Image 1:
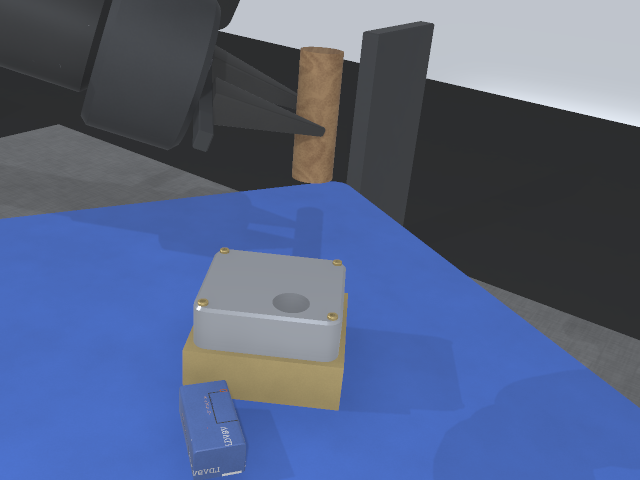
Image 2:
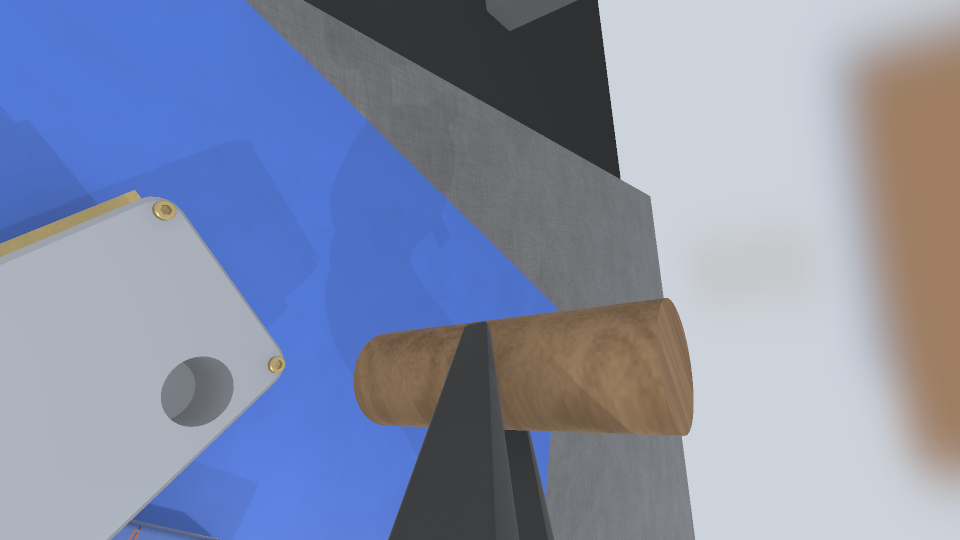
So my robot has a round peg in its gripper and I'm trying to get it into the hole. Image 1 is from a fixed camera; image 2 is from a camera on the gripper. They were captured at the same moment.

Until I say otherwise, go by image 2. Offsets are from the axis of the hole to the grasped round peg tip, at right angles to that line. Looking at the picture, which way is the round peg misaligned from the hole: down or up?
Up

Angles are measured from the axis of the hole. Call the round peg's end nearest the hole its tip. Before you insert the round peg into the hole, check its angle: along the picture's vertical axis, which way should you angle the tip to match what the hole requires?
Up

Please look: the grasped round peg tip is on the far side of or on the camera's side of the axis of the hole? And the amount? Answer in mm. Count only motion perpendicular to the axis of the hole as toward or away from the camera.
3.6 mm to the far side

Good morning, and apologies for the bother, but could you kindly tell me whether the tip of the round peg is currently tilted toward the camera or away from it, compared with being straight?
Away

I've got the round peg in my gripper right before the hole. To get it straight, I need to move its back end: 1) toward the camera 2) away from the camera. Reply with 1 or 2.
2

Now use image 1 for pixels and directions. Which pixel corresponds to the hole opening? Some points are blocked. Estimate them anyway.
(291,302)

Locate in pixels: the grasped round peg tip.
(312,176)

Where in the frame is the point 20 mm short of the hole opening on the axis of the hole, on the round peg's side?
(293,270)

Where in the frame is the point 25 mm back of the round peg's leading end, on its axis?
(316,127)

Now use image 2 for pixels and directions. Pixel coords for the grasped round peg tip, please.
(389,378)

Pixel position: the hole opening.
(199,390)

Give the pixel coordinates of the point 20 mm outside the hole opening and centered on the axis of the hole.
(236,392)

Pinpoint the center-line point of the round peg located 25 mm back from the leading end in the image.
(480,373)

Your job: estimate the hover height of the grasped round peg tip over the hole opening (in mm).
74.2

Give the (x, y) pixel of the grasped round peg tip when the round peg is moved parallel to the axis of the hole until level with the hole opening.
(214,377)

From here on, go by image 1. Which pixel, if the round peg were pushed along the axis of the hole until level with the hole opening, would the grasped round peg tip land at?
(301,303)
